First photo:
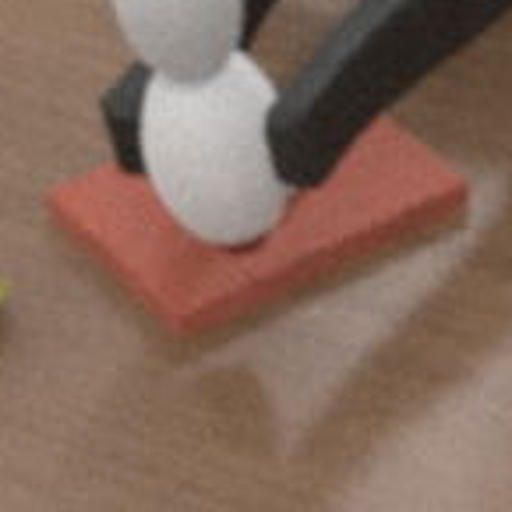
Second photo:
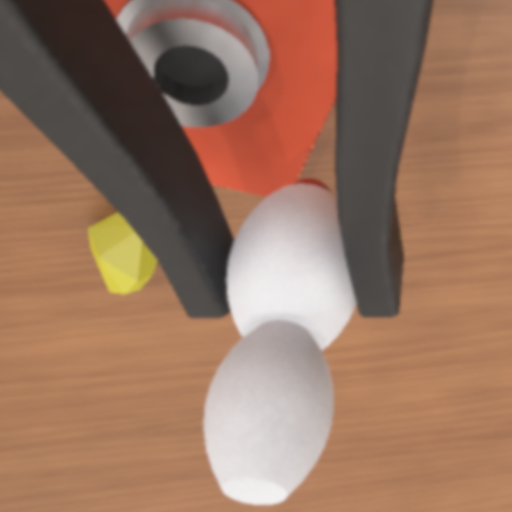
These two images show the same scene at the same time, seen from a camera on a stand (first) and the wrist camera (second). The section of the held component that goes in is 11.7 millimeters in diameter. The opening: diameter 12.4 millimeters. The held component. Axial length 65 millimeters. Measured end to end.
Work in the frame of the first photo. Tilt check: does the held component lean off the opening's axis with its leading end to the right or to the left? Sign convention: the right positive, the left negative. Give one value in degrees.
10
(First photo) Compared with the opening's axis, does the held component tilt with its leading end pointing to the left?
no
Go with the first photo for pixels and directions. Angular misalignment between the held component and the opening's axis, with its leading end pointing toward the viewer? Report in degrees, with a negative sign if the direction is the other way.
5
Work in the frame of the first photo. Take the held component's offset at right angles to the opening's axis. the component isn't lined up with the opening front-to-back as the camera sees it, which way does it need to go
back, away from the camera
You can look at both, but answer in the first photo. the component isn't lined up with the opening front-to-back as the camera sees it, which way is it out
forward, toward the camera
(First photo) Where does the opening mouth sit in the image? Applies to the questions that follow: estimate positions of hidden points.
[242, 134]
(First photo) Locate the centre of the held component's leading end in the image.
[244, 244]
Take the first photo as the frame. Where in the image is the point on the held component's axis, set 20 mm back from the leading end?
[218, 148]
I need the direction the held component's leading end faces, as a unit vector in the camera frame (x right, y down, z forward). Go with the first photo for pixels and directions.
[0.15, 0.85, 0.50]
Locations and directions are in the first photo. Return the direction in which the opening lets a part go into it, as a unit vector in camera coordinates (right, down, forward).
[-0.03, 0.83, 0.56]
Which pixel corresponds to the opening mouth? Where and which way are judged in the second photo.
[191, 76]
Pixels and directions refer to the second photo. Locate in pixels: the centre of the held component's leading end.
[311, 191]
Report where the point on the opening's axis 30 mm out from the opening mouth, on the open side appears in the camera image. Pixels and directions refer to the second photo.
[184, 199]
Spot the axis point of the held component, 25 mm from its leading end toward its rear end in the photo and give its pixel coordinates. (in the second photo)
[293, 287]
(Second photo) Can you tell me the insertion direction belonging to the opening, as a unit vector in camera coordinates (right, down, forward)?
[-0.17, -0.78, 0.60]
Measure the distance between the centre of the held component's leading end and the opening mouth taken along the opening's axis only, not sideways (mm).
0.9
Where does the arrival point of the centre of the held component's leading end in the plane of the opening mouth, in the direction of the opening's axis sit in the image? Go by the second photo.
[311, 188]
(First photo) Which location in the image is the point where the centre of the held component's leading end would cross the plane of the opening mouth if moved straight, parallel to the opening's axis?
[245, 247]
